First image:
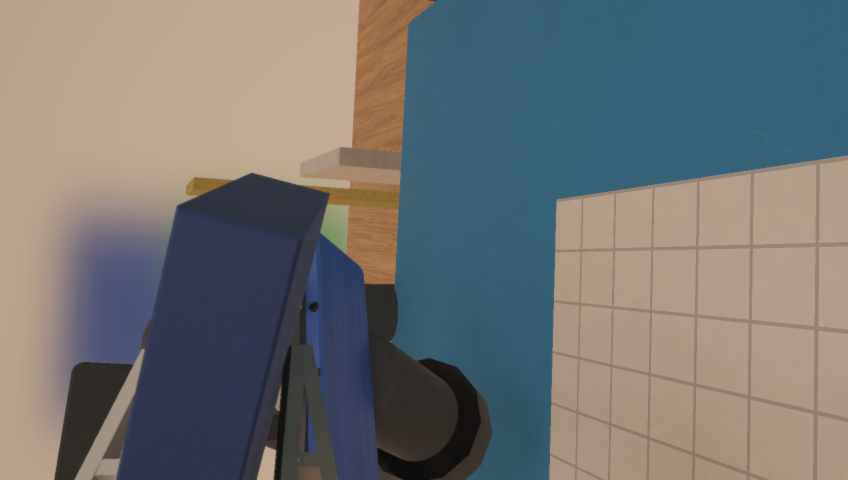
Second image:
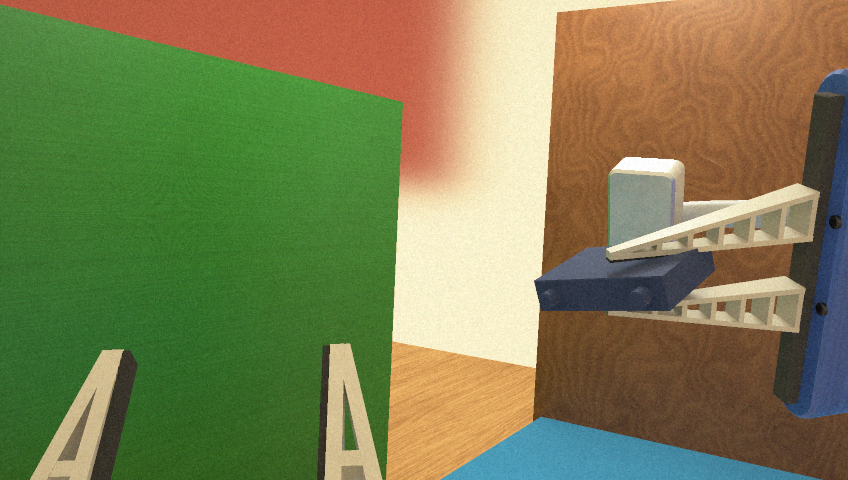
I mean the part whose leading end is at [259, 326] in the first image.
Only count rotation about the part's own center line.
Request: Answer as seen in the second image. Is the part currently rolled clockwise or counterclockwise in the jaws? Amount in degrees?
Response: Counterclockwise, 16°
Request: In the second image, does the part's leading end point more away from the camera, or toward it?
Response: Toward
